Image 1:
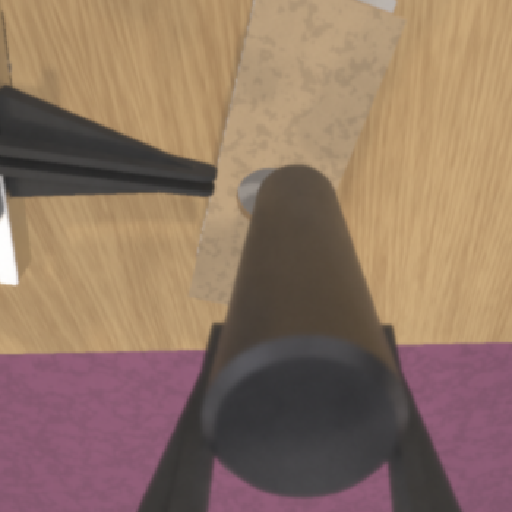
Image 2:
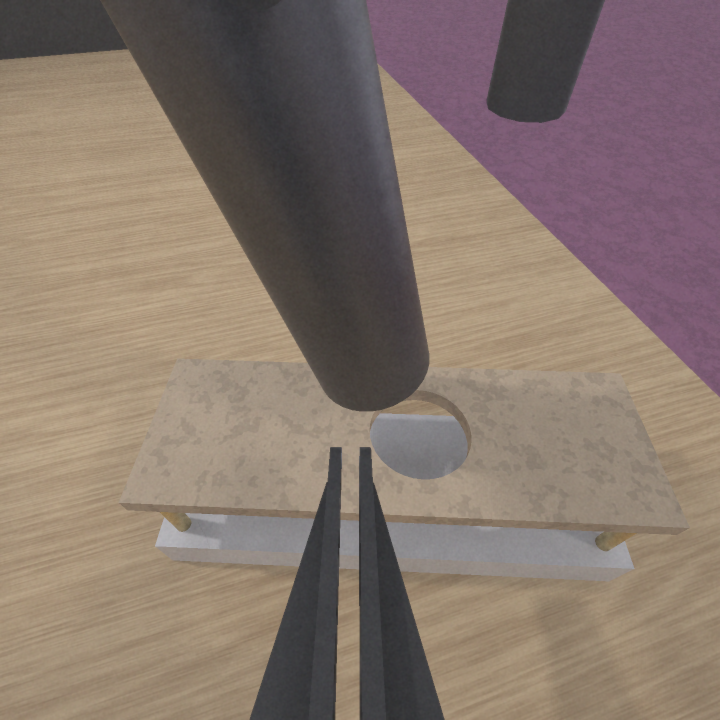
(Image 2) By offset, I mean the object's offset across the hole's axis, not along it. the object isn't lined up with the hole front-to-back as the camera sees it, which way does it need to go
forward, toward the camera
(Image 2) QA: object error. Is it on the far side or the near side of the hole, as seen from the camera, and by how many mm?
Far side, 4.7 mm
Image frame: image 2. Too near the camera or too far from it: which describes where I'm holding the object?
Too far from it.
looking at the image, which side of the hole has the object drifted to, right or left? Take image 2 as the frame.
left
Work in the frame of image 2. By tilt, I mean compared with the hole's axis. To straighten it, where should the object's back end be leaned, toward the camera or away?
It should be leaned away from the camera.
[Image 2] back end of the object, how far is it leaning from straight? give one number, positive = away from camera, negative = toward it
-5.0°
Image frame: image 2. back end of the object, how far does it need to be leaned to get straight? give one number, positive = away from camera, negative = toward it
+5.0°
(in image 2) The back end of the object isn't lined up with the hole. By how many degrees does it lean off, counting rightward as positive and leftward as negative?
-13.3°
